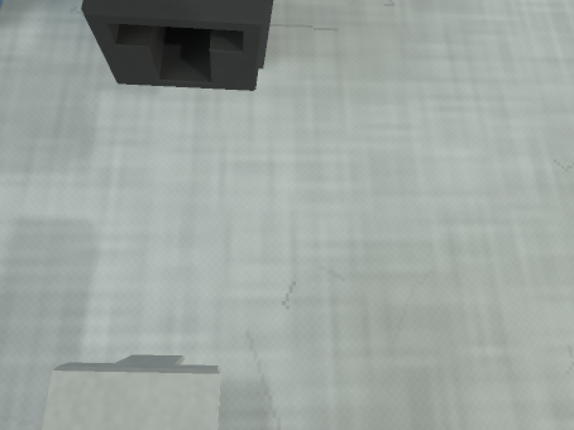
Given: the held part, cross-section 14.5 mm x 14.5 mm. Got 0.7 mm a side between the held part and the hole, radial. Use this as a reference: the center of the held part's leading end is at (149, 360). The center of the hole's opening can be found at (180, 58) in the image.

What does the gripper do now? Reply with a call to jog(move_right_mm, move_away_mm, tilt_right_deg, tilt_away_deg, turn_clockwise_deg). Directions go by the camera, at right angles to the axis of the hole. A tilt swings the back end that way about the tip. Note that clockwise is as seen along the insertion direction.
jog(-0.2, 0.4, 0, 0, 0)

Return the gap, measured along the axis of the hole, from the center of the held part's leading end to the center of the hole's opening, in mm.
34.0

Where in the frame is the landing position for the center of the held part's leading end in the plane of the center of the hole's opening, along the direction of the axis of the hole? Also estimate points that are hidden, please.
(182, 56)

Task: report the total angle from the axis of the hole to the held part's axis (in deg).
0
